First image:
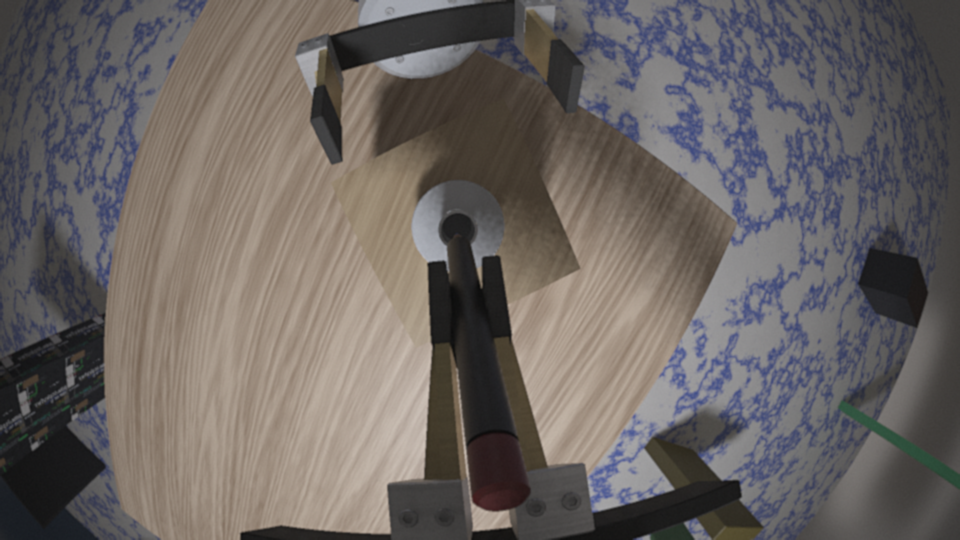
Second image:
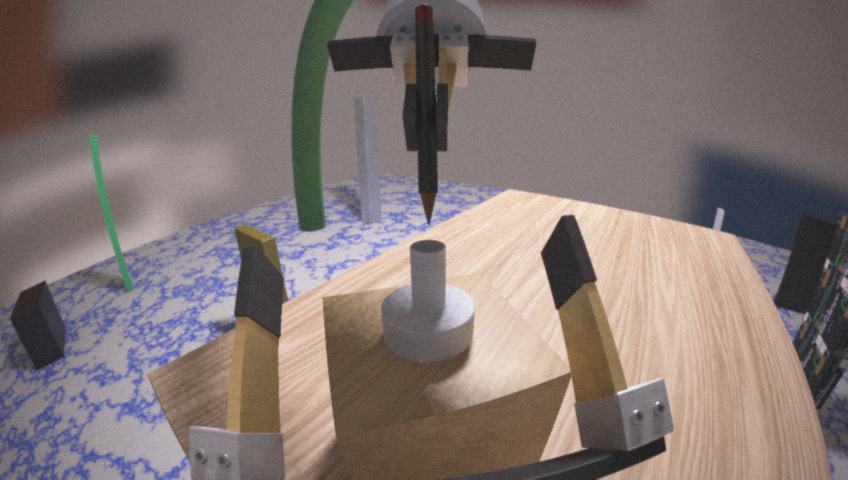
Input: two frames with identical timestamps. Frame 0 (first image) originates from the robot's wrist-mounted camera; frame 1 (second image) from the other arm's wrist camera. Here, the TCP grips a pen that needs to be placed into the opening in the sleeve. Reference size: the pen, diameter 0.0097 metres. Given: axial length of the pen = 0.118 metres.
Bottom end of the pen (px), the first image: (456, 234)
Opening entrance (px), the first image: (457, 230)
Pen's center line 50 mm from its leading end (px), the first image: (466, 292)
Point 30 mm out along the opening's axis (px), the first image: (459, 235)
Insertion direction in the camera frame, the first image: [-0.07, -0.18, 0.98]
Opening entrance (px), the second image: (427, 246)
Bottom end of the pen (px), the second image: (428, 225)
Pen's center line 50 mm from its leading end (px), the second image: (426, 124)
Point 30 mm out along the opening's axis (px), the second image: (426, 187)
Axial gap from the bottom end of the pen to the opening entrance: 1.06 cm
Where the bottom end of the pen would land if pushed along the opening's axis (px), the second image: (429, 245)
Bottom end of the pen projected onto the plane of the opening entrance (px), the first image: (456, 232)

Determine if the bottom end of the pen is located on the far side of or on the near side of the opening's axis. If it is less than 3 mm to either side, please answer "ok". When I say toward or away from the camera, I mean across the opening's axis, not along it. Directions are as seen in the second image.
ok

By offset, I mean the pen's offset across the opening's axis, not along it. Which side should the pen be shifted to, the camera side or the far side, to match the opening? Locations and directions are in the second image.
The camera side, 0.9 mm.

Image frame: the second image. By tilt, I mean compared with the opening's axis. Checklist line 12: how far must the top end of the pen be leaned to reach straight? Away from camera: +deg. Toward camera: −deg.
-16°

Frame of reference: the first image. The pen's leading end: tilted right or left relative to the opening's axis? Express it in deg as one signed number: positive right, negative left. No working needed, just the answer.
-2

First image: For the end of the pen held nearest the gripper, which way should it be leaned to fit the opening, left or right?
left
